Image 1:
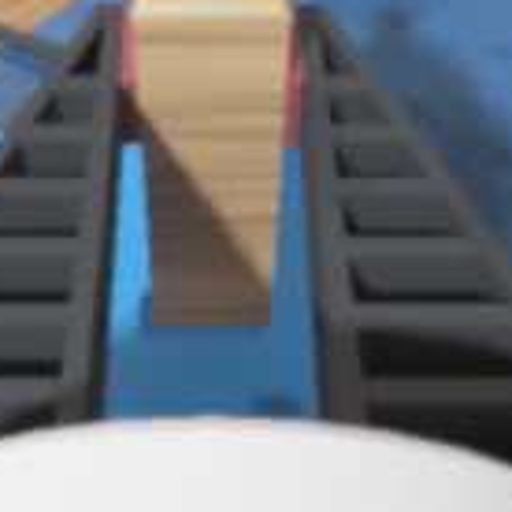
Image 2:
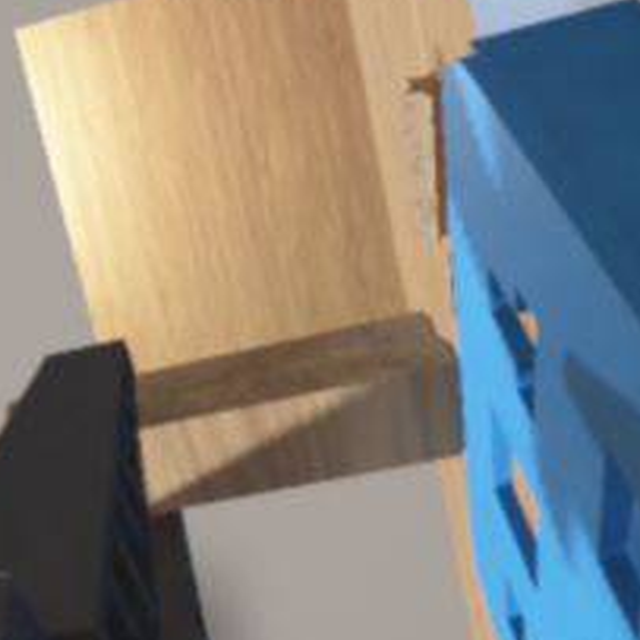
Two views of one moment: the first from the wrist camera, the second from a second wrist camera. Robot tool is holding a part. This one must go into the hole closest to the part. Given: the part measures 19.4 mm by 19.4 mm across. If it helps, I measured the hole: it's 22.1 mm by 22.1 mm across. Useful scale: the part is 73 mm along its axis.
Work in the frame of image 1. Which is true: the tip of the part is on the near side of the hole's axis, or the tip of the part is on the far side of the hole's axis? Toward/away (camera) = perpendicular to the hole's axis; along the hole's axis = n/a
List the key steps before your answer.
Image 1: leading end at x=211, y=278, hole at x=201, y=281
Image 2: leading end at x=447, y=366, hole at x=510, y=329
Let g be the gap along the axis, d the offset away from image 1's camera, and s the offset to the right in image 1
s ≈ 1.9 mm
In image 1 it looks 0.4 mm out along the axis: 0.54 g + 0.84 d - 0.01 s = 0.4
In image 2 it looks 9.9 mm out along the axis: 0.98 g + 0.16 d - 0.15 s = 9.9
Solving: g = 11.5 mm, d = -6.9 mm
So: Near side

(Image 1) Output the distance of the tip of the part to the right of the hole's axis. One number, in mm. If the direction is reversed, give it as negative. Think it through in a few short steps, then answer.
Leading end at x=211, y=278, hole at x=201, y=281
Gap along the axis ≈ 11.6 mm
Pushed straight in, it lands at x=211, y=315
Its miss has a component of 10.3 px right
Scale that way ≈ 5.49 px/mm
Offset = 10.3 / 5.49 = 1.9 mm
So: 1.9
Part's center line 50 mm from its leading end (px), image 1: x=211, y=79
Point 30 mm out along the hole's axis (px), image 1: x=199, y=179
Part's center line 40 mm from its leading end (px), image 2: x=193, y=419
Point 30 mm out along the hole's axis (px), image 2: x=321, y=370
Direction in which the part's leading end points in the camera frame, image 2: [0.96, -0.21, -0.19]
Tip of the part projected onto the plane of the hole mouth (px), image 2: x=525, y=349
